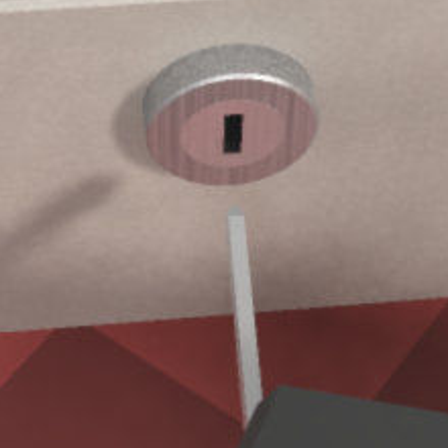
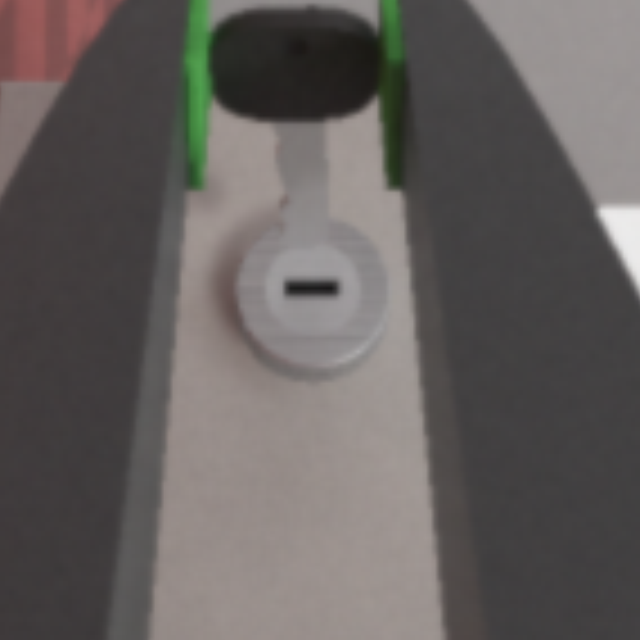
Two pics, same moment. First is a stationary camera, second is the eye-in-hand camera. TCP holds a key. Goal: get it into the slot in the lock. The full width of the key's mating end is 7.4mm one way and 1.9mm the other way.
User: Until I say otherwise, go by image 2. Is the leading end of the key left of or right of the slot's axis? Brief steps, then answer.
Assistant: Leading end at [303, 242], slot at [312, 288]
Gap along the axis ≈ 11.5 mm
Pushed straight in, it lands at [303, 279]
Its miss has a component of 9.7 px left
Scale that way ≈ 7.04 px/mm
Offset = 9.7 / 7.04 = 1.4 mm
Final answer: left
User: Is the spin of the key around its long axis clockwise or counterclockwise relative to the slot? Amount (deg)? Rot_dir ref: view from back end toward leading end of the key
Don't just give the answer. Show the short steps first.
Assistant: Across its leading end, its midline runs from [295, 243] to [311, 242]
Matched to the slot, that would run from [295, 243] to [311, 242]
So it's rolled about 0°
Final answer: 0 deg
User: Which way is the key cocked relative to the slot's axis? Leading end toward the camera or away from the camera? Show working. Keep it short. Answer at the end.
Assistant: Leading end at [303, 242]
50 mm back along its center line: [292, 33]
If it were straight, that would be at [303, 46]
The difference has a component of 12.5 px away from the camera
At about 7.51 px/mm, that's 12.5 / 7.51 = 1.7 mm
Its back end leans asin(1.7 / 50) = 2° that way, so its leading end points toward the camera
Final answer: toward
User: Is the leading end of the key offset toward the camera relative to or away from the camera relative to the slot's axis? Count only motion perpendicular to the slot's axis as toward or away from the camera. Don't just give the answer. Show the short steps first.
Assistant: Image 2: leading end at [303, 242], slot at [312, 288]
Image 1: leading end at [233, 213], slot at [232, 133]
Let g be the gap along the axis, d the offset away from image 2's camera, and s the offset to the right in image 2
s ≈ -1.4 mm
In image 2 it looks 5.8 mm out along the axis: 0.41 g + 0.91 d + 0.01 s = 5.8
In image 1 it looks 9.7 mm out along the axis: 0.78 g - 0.09 d - 0.62 s = 9.7
Solving: g = 11.5 mm, d = 1.2 mm
Final answer: away
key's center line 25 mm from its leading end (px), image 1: [250, 391]
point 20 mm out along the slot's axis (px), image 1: [251, 262]
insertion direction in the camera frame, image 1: [-0.11, -0.74, 0.66]
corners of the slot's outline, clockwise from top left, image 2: [284, 280], [340, 279], [341, 296], [284, 296]
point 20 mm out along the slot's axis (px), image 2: [313, 222]
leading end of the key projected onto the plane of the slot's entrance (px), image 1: [223, 141]
